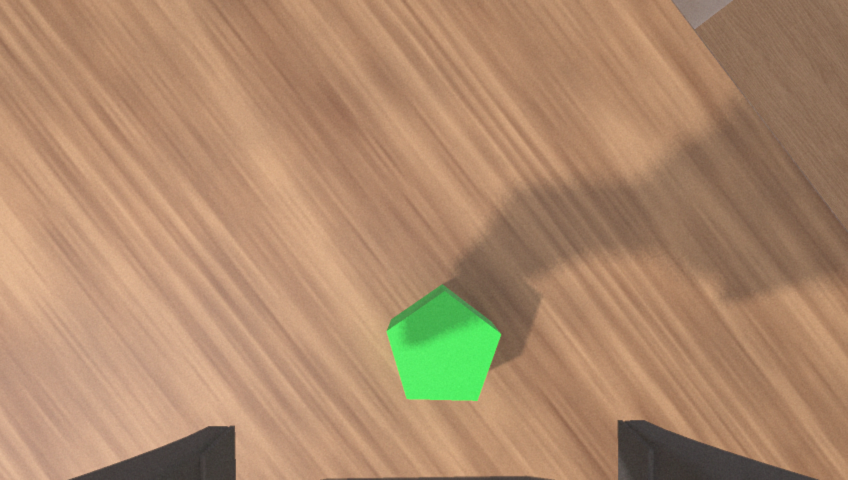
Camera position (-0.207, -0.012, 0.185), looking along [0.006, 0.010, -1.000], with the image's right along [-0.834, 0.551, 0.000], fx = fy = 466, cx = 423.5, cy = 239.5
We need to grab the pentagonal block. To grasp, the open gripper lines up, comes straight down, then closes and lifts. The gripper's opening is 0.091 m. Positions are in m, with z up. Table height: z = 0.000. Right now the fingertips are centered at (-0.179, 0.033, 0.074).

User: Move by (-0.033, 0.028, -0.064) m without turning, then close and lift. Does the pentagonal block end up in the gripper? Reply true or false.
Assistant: false

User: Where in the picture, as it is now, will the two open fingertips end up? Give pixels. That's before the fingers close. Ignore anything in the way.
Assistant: (419, 390) and (661, 387)

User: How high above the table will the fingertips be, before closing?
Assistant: 0.010 m

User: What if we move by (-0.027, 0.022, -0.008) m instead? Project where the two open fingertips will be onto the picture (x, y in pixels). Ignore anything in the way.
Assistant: (384, 458) and (741, 453)

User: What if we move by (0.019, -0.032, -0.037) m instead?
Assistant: (178, 352) and (465, 348)

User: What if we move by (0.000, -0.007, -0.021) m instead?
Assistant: (251, 402) and (572, 397)

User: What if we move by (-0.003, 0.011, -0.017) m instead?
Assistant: (292, 455) and (622, 450)
